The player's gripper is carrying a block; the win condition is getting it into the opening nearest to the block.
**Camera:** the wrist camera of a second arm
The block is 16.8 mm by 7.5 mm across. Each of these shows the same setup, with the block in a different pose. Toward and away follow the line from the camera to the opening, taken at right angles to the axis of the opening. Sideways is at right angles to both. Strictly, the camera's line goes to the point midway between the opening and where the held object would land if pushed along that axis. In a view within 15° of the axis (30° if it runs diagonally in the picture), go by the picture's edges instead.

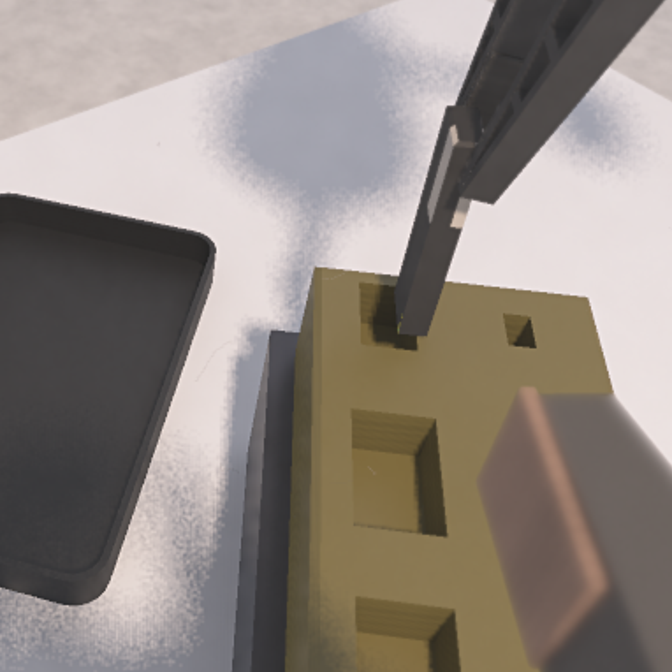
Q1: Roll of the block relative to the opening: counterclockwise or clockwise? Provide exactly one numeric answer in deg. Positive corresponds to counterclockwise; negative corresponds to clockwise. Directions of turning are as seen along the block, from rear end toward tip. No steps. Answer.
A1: 0

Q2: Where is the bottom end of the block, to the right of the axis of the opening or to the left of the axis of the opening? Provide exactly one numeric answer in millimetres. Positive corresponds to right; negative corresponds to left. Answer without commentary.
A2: 5

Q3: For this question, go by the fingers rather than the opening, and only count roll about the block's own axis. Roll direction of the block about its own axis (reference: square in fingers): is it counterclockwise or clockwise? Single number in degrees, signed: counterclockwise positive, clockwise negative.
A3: 0

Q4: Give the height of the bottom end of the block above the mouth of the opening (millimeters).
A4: 0 mm

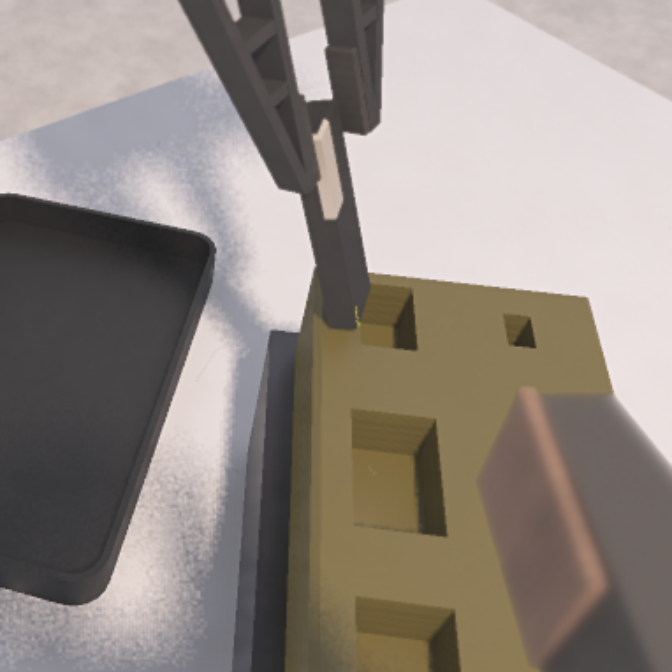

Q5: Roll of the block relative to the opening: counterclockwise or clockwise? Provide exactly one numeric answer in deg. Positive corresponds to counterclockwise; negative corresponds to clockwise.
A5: -13

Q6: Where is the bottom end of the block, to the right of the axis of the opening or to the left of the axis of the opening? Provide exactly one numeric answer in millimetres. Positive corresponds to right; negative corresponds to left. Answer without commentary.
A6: -10

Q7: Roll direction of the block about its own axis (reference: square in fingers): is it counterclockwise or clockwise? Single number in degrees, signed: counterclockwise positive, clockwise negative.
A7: 22

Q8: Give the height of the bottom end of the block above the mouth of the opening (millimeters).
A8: 1 mm

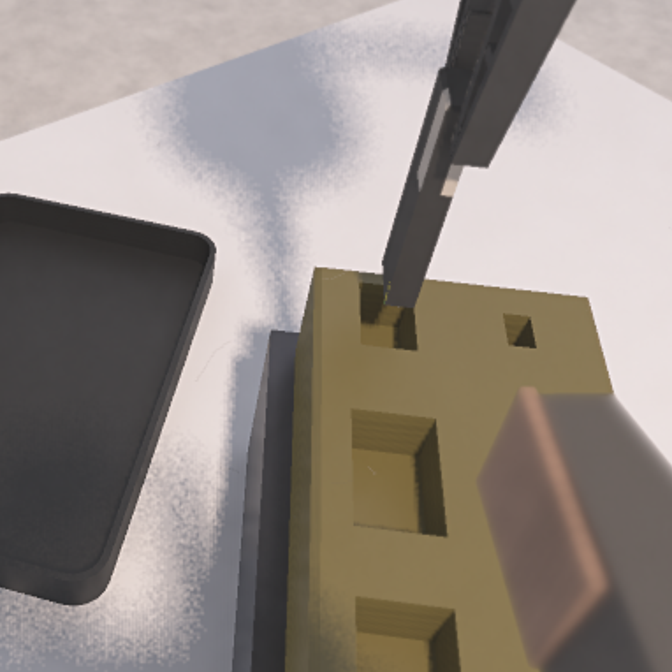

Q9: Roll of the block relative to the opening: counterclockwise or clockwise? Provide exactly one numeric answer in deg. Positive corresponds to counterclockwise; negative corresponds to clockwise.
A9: 0

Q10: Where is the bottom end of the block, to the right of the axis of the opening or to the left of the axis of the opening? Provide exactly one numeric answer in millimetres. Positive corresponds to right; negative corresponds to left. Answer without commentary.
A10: 0

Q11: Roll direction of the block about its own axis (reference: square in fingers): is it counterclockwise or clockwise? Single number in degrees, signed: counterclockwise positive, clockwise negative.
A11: 0

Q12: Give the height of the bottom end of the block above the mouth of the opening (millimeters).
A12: 11 mm
